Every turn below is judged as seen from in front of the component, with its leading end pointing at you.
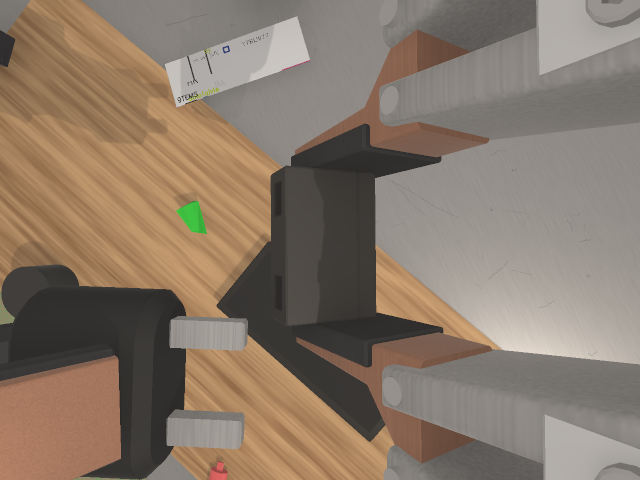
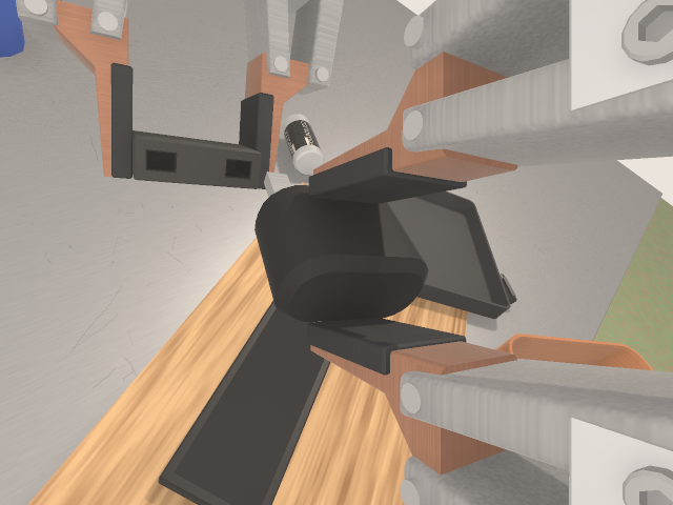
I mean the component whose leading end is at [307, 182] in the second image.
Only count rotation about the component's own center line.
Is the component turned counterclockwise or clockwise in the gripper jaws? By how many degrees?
counterclockwise, 2 degrees
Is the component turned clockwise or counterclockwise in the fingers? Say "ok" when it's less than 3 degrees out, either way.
ok
